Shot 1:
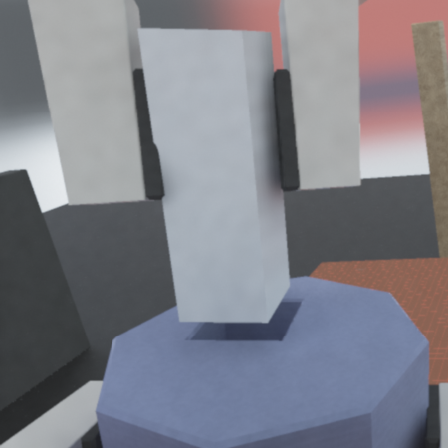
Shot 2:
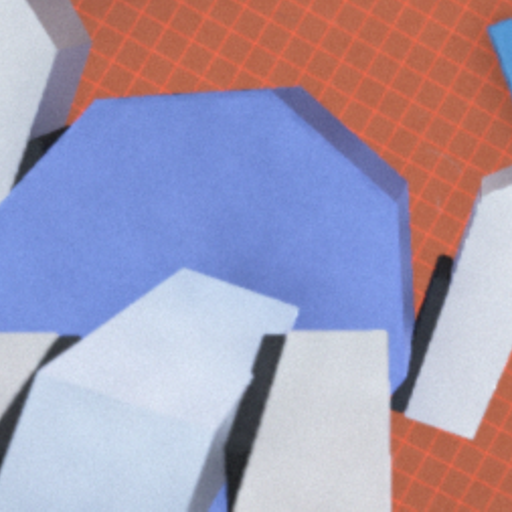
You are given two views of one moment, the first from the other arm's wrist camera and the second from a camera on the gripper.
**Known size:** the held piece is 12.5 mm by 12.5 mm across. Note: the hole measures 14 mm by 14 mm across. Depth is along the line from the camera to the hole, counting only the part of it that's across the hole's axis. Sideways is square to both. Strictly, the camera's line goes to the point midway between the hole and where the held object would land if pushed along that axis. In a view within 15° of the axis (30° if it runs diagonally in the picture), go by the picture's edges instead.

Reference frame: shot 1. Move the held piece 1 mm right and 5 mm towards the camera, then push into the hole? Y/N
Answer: No. That move goes the wrong way. Shift the held piece 1 mm right and 5 mm away from the camera. Then guide it straight in.
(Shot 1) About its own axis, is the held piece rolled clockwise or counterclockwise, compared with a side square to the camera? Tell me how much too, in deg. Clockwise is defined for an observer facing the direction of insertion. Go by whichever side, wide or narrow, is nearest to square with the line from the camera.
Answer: 21° clockwise
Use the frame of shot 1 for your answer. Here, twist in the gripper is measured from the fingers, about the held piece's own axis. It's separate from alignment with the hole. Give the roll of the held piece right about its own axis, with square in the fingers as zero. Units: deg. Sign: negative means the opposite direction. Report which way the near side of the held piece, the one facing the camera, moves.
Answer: -19
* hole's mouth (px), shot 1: [249, 317]
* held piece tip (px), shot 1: [238, 302]
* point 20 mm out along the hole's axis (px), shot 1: [237, 201]
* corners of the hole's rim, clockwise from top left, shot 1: [222, 298], [301, 299], [280, 339], [188, 339]
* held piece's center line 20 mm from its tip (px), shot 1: [225, 175]
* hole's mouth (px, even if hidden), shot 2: [218, 380]
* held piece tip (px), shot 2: [220, 346]
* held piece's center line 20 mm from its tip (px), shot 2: [169, 404]
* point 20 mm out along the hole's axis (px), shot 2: [169, 442]
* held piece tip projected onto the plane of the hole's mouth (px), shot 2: [230, 334]
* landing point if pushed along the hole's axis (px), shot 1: [241, 332]
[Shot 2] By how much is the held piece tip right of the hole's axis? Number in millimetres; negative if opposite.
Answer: +1
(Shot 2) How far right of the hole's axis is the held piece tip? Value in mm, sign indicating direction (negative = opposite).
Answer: +1
